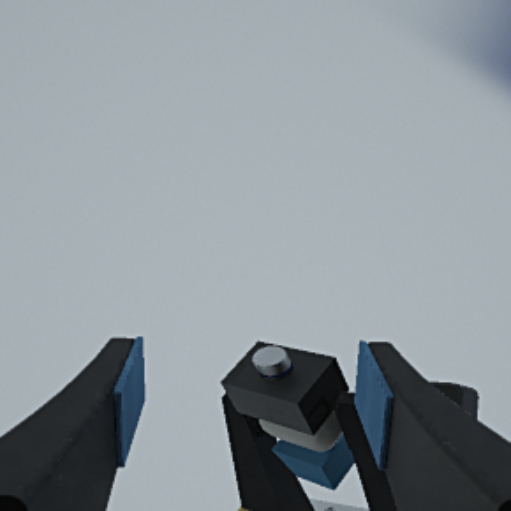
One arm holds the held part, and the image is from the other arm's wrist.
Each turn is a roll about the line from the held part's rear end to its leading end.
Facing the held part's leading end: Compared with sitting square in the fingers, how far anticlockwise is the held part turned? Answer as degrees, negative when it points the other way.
-11

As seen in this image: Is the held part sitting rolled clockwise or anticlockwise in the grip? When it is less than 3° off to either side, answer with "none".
clockwise
